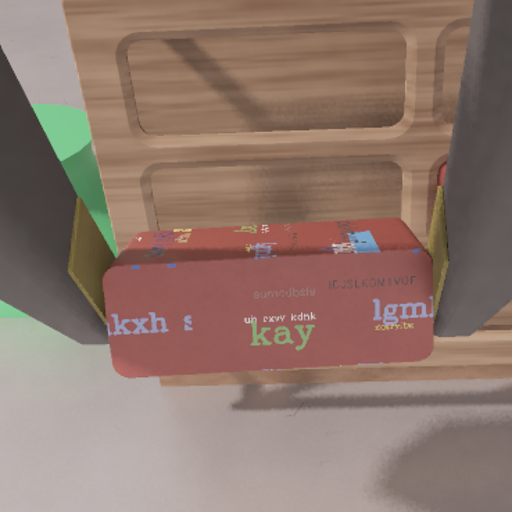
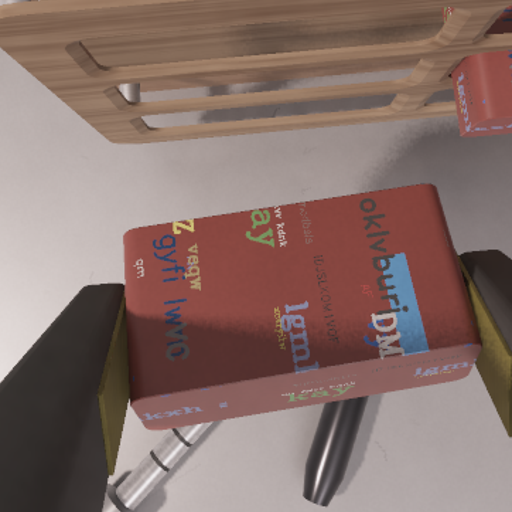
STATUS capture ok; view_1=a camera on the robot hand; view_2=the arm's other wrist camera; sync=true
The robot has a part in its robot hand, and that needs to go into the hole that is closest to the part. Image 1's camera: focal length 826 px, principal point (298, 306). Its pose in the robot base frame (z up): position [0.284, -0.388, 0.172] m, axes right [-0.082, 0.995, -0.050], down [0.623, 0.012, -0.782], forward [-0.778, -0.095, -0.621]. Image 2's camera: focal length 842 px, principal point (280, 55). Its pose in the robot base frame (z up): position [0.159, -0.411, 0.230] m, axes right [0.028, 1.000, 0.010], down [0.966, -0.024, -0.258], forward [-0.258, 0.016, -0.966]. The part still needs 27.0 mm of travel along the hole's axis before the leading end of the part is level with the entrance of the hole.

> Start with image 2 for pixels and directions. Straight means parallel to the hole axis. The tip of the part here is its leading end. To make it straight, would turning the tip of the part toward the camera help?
Yes

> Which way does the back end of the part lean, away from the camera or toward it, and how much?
Toward the camera, 21.7 degrees.

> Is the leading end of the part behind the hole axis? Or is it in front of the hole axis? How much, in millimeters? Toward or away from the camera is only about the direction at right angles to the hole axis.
1.2 mm in front

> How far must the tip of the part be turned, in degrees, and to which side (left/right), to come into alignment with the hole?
3.8 degrees, right

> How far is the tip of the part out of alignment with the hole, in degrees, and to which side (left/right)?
3.8 degrees, left

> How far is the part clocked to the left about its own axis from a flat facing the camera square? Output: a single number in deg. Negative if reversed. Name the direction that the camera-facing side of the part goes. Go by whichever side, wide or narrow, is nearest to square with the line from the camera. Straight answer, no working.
-2.0

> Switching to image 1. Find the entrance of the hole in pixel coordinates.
(277, 208)

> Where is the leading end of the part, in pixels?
(271, 273)

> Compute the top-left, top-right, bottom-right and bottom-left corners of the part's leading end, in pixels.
(128, 232), (407, 216), (409, 313), (139, 328)

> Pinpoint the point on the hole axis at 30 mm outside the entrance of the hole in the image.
(271, 287)

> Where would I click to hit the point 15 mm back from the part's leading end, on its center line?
(271, 293)

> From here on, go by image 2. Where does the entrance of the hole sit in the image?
(270, 87)

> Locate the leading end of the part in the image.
(283, 230)

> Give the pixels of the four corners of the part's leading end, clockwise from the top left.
(119, 229), (438, 180), (426, 230), (140, 275)

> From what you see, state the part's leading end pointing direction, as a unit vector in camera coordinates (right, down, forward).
[-0.15, -0.79, 0.59]

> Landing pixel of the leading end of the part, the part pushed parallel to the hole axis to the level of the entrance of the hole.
(269, 85)

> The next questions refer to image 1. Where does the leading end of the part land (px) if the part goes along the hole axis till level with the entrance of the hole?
(276, 203)

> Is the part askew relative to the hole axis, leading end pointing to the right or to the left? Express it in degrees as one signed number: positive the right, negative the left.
-0.7

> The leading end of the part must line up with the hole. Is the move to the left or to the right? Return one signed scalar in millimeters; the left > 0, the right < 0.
-0.2
